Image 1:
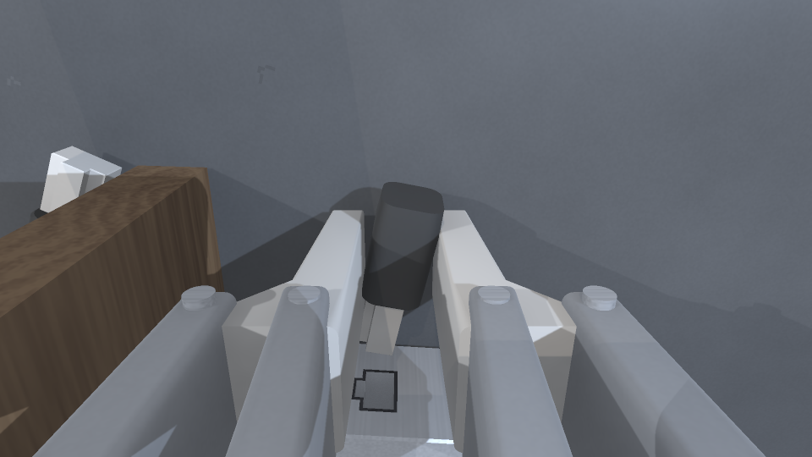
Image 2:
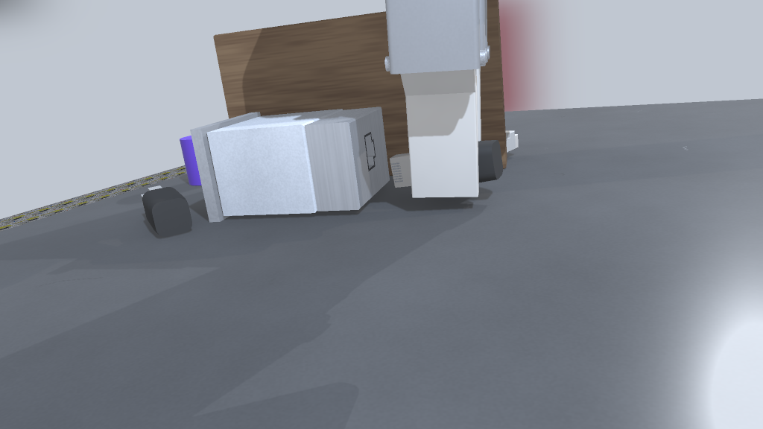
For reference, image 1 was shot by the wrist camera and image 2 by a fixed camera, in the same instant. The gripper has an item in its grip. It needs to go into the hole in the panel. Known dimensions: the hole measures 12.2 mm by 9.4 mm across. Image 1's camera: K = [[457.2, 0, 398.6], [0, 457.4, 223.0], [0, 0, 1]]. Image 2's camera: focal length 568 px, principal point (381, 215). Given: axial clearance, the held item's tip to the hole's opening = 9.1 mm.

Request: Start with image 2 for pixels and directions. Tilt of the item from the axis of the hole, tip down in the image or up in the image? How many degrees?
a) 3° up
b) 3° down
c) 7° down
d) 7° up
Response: b
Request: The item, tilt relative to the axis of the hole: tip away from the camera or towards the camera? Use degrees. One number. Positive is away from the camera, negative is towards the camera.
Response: 8
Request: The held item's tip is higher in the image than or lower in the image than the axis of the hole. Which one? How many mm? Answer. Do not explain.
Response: Lower, 8.2 mm
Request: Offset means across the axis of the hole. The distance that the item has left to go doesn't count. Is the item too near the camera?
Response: No
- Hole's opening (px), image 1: (379, 389)
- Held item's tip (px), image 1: (379, 337)
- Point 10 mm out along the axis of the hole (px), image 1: (381, 357)
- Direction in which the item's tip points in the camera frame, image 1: [-0.20, 0.86, 0.46]
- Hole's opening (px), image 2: (369, 151)
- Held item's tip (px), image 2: (395, 171)
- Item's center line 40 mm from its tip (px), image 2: (496, 159)
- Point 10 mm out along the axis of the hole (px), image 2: (394, 149)
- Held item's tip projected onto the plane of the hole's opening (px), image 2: (372, 172)
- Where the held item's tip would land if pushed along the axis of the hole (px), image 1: (378, 366)
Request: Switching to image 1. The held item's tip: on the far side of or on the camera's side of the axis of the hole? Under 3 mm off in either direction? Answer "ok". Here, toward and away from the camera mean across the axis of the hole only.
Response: Far side
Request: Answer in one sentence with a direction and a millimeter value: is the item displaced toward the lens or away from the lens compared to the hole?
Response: It is displaced 8.5 mm away from the lens.
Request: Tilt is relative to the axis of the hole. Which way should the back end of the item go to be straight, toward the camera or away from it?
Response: Away from the camera, by 5°.
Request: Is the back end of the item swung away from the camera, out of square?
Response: No
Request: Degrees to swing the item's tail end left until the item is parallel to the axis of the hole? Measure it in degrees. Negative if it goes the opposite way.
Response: 7
